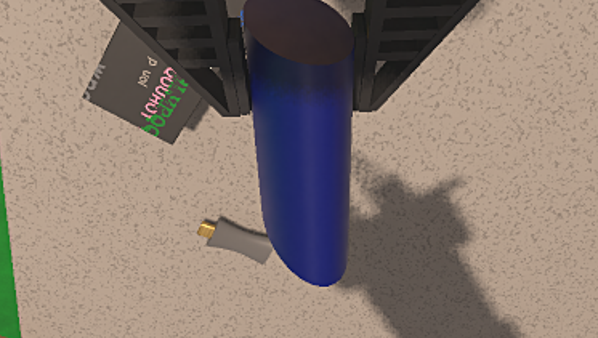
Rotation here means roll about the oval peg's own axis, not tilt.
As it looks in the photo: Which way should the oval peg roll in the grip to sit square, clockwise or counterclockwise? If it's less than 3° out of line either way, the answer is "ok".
clockwise
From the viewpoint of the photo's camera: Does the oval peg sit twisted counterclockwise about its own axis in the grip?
yes
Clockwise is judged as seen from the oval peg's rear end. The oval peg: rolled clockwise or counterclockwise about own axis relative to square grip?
counterclockwise
